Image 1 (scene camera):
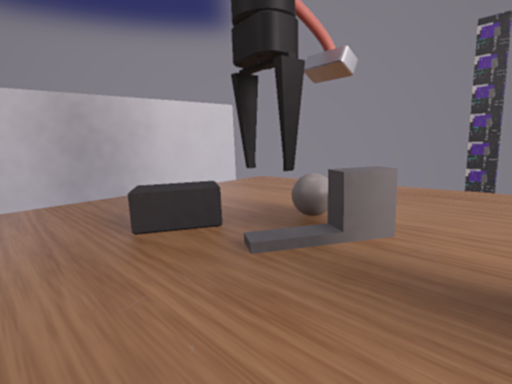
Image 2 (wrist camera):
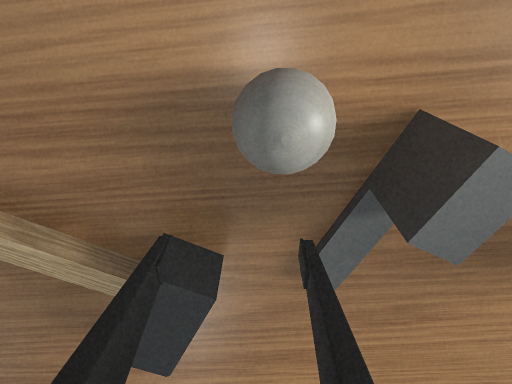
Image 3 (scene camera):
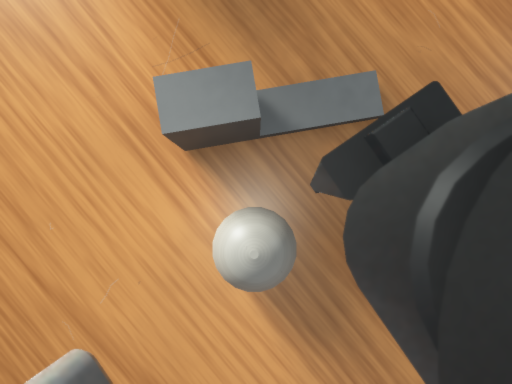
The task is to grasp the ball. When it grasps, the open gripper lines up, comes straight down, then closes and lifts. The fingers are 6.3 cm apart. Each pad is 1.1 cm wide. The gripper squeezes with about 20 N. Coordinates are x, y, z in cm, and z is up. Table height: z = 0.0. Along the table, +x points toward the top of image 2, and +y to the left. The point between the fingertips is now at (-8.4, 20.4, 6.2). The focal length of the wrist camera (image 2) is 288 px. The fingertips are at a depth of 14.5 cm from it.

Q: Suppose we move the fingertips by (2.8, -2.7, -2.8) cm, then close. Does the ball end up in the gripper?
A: No.
